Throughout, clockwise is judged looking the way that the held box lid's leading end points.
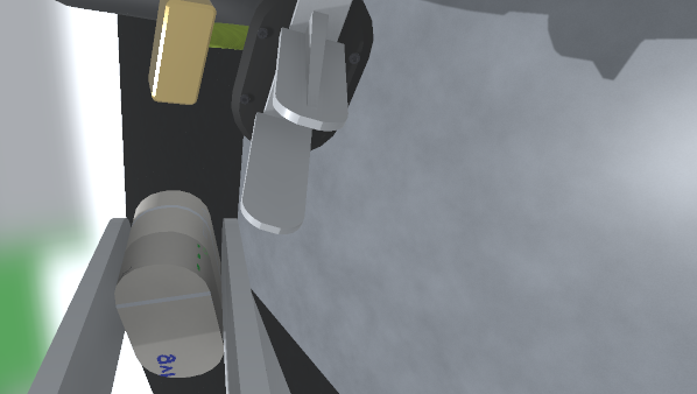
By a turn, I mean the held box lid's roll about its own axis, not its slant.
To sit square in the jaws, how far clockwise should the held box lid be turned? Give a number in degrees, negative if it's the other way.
11
